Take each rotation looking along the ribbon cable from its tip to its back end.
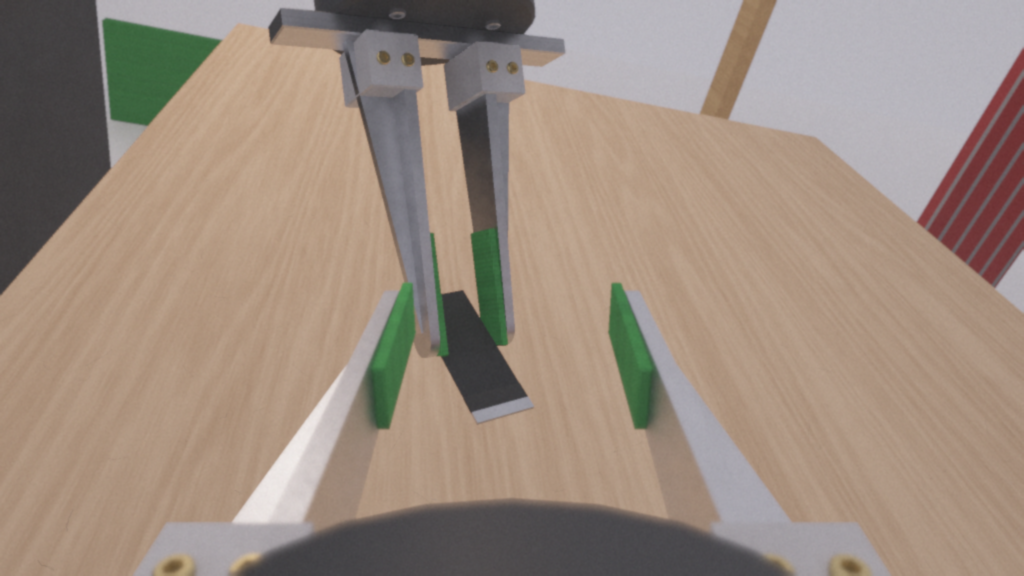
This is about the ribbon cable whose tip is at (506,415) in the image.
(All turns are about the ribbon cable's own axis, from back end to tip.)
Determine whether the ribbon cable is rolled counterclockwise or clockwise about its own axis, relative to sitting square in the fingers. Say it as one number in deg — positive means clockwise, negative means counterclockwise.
-4.9
